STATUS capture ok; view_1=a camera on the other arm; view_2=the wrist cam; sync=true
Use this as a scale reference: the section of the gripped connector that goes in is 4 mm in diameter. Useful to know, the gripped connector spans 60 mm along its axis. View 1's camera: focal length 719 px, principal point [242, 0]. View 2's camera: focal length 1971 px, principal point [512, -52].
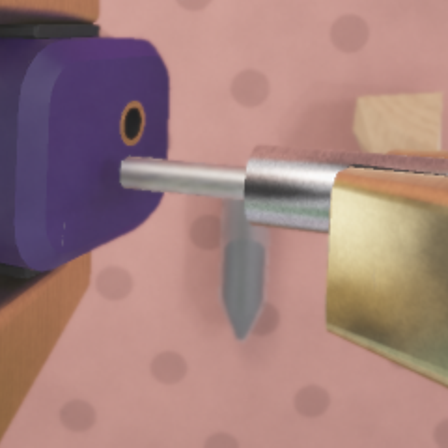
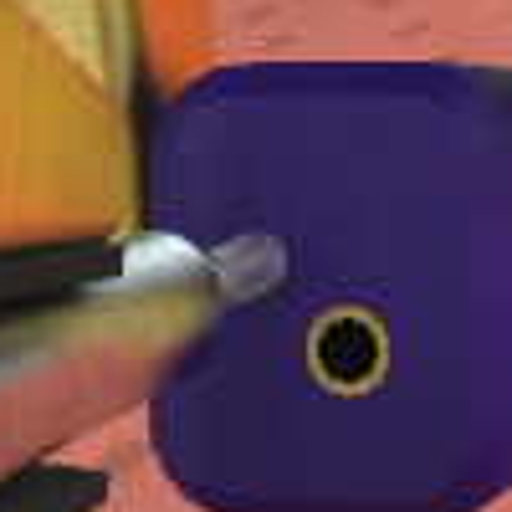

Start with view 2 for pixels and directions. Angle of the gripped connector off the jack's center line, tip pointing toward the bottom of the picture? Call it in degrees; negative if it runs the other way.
-5
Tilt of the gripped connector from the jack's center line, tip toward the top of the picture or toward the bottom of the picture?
up
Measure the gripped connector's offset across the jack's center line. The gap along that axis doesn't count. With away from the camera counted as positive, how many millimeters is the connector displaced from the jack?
3.2 mm
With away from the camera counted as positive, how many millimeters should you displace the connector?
-3.2 mm
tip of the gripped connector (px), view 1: [123, 171]
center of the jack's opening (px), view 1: [132, 123]
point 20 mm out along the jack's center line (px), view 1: [266, 137]
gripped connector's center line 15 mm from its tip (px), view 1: [233, 182]
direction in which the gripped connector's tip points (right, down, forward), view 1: [-0.94, -0.01, 0.33]
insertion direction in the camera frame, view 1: [-0.91, -0.02, 0.41]
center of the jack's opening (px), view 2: [348, 350]
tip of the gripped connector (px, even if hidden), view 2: [263, 259]
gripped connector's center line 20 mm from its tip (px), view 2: [137, 315]
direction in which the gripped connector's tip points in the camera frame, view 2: [0.25, -0.01, 0.97]
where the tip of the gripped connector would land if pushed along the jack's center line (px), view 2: [279, 256]
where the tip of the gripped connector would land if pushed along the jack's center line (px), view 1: [103, 169]
